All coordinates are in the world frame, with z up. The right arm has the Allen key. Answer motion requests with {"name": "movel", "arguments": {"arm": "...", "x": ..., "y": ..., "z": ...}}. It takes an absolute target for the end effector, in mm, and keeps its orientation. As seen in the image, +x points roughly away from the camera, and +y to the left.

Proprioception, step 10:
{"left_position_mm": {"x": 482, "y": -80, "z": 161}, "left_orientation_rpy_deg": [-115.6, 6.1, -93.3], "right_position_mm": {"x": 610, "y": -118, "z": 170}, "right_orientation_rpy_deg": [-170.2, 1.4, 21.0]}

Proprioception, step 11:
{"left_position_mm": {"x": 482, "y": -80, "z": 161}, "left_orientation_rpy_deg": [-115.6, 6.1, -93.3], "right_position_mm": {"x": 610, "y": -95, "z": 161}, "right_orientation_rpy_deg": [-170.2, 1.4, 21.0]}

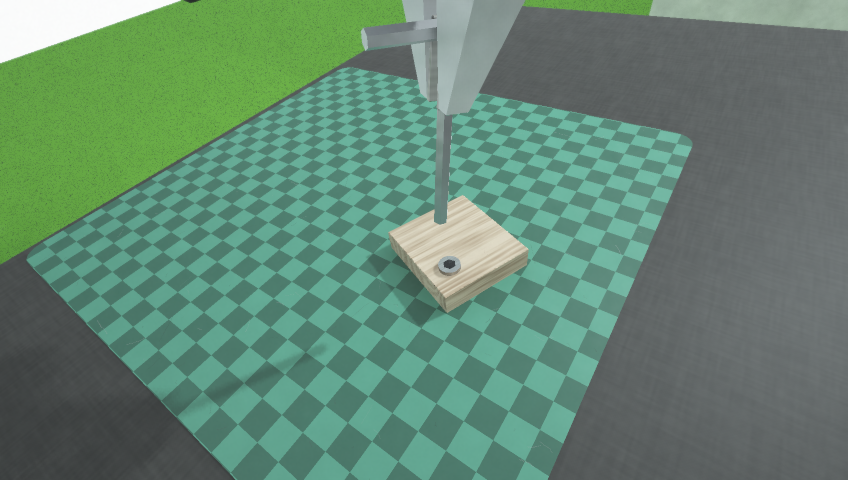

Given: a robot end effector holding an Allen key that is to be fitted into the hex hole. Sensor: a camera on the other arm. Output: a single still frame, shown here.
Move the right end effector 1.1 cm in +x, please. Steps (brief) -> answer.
Now at {"x": 610, "y": -95, "z": 161}
Move by {"x": 11, "y": 0, "z": 0}
x: 610 + 11 = 621
y: -95 + 0 = -95
z: 161 + 0 = 161
So: {"name": "movel", "arguments": {"arm": "right", "x": 621, "y": -95, "z": 161}}
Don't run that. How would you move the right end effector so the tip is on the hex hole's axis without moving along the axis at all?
{"name": "movel", "arguments": {"arm": "right", "x": 618, "y": -98, "z": 161}}
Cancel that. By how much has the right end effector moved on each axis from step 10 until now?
{"x": 0, "y": 23, "z": -9}
